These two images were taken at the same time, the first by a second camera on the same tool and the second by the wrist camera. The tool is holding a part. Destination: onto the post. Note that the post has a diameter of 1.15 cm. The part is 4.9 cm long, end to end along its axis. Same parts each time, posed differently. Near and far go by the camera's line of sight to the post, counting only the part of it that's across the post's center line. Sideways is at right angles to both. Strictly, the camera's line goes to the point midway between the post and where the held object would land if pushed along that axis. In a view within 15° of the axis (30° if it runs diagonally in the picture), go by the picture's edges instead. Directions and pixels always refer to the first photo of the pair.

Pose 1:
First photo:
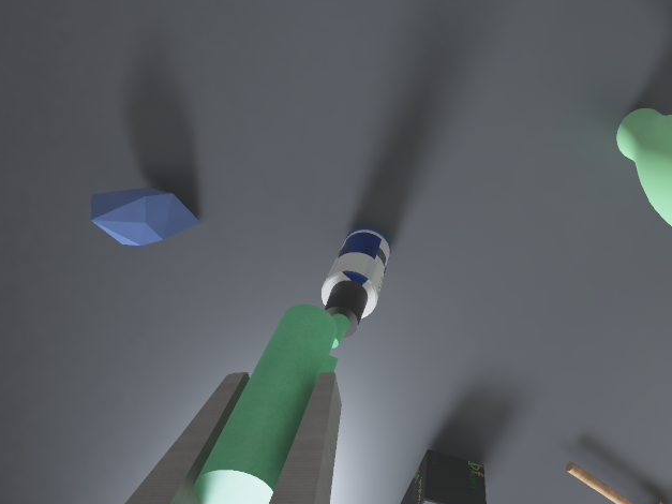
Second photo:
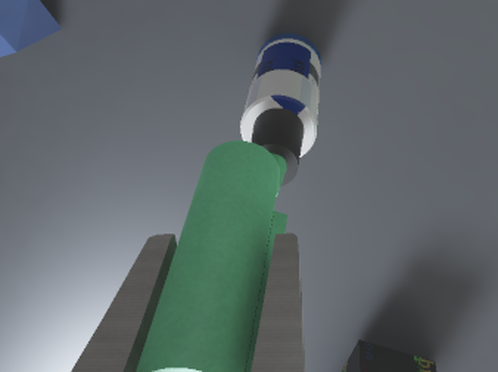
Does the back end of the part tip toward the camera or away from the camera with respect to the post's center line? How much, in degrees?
7° away
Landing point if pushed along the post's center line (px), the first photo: (312, 320)

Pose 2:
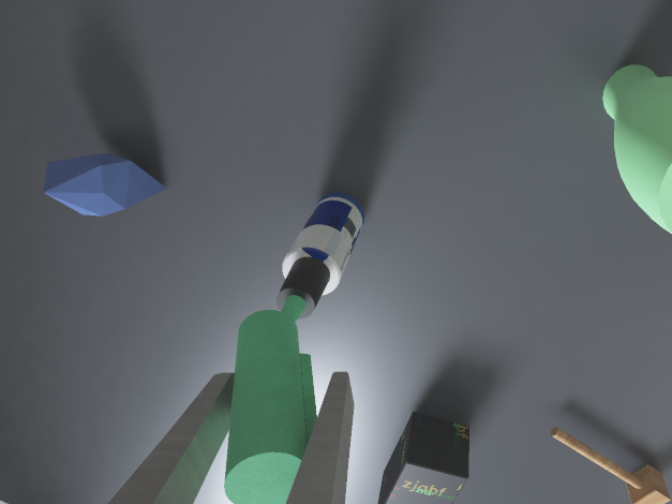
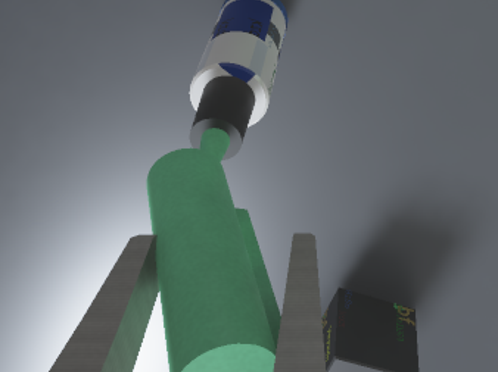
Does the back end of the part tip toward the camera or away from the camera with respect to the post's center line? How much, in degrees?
13° toward
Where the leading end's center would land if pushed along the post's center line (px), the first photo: (271, 327)
